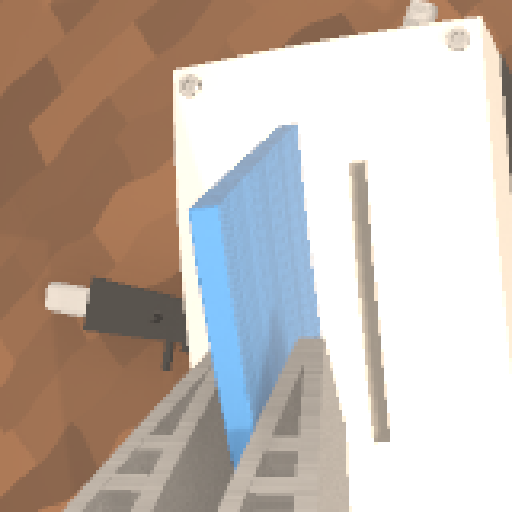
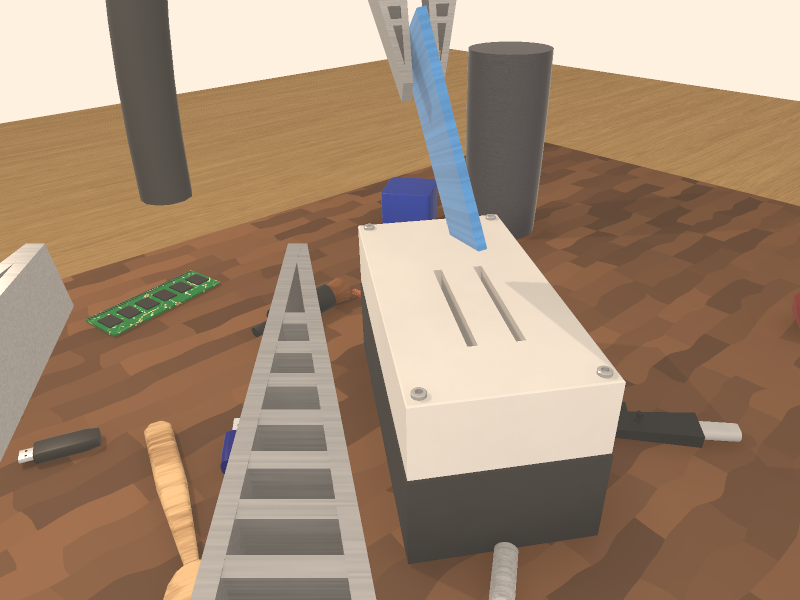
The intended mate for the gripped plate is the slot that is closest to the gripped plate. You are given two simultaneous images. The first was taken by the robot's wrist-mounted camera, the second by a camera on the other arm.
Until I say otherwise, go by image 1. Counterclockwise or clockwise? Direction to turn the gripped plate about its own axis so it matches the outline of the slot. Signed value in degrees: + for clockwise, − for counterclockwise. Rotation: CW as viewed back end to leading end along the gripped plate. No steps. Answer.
-2
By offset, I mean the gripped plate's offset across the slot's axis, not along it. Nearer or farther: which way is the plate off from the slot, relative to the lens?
Farther
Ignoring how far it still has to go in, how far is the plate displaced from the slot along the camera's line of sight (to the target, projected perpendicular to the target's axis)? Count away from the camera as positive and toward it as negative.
+5 mm
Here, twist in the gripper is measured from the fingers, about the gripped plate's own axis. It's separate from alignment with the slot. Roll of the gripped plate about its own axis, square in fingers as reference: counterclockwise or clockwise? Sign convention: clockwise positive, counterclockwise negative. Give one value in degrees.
-1
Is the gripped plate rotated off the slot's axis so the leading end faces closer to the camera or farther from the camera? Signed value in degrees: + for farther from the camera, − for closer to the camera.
16
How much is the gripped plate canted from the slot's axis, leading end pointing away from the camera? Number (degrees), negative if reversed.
16
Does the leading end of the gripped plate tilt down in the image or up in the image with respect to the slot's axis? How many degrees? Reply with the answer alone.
Up, 16 deg
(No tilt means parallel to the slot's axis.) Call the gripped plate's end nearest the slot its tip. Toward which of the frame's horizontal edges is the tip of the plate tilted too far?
Toward the top edge
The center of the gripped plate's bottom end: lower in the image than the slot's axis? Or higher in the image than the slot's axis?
Higher
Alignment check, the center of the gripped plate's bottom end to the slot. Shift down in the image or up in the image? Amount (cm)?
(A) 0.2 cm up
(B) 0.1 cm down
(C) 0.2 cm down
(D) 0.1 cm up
C
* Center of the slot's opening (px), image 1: (368, 300)
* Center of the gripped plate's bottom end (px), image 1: (306, 284)
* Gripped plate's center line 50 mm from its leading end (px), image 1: (278, 373)
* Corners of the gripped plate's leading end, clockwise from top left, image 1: (279, 125), (297, 123), (335, 430), (319, 432)
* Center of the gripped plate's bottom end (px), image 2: (466, 241)
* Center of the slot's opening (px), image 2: (453, 304)
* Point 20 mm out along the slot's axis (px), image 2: (454, 262)
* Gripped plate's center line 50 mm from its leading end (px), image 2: (434, 118)
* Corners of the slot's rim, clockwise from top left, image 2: (432, 270), (441, 269), (477, 345), (467, 346)
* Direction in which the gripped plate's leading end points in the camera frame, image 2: [0.27, 0.94, 0.20]
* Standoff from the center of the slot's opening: 3.1 cm
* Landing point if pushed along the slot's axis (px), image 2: (464, 306)
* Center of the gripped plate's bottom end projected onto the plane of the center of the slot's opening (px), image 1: (350, 289)
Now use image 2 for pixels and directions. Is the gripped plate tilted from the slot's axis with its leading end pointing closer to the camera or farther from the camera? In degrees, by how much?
Closer, 16 deg
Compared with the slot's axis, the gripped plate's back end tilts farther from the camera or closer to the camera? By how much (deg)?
Farther, 16 deg
